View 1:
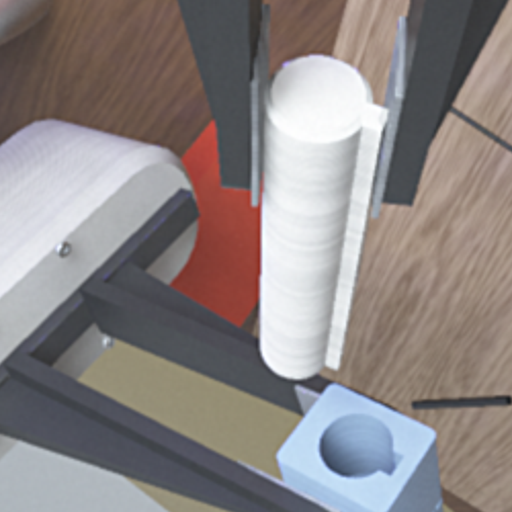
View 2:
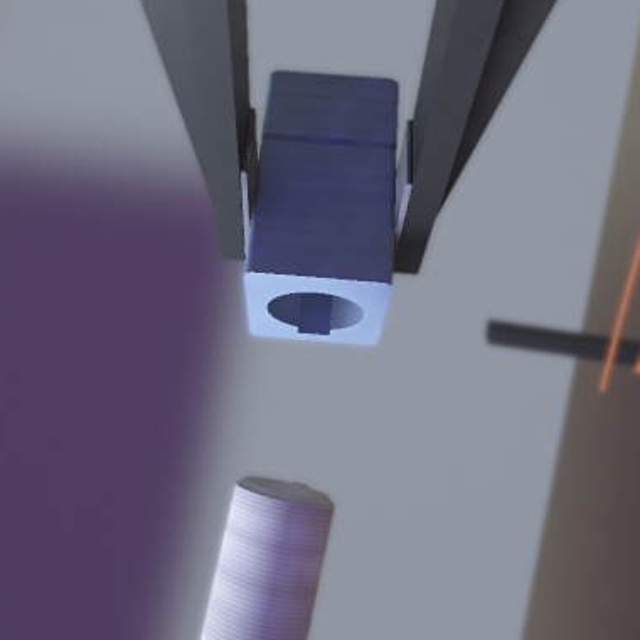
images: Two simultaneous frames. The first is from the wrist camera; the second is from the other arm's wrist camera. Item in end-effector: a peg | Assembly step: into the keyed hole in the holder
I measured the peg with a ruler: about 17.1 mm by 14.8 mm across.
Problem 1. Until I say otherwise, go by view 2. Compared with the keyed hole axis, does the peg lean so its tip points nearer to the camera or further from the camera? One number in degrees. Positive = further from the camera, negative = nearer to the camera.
-18
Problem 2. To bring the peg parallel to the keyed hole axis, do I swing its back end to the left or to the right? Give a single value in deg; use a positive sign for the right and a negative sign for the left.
8
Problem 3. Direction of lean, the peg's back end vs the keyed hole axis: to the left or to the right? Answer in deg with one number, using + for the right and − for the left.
-8
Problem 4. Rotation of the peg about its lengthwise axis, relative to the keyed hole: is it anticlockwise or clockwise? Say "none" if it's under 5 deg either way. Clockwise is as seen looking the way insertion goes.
anticlockwise
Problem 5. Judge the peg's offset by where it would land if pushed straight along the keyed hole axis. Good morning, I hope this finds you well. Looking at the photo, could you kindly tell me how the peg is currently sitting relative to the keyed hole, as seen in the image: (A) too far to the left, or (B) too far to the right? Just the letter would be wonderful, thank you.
A
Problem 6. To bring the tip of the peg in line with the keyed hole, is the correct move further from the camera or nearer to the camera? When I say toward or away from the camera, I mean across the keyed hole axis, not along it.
further
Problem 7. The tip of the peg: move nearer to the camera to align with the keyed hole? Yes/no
no
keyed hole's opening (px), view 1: [355, 445]
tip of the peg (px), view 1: [296, 346]
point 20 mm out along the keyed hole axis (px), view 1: [345, 390]
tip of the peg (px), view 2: [286, 487]
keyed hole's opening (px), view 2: [315, 312]
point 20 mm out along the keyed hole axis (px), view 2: [306, 426]
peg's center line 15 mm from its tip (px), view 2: [263, 593]
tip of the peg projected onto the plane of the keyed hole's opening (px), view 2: [304, 289]
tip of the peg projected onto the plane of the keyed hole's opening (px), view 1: [316, 434]
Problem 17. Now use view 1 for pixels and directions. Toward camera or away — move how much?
4.8 mm toward the camera.
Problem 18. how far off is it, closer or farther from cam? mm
farther, 4.8 mm
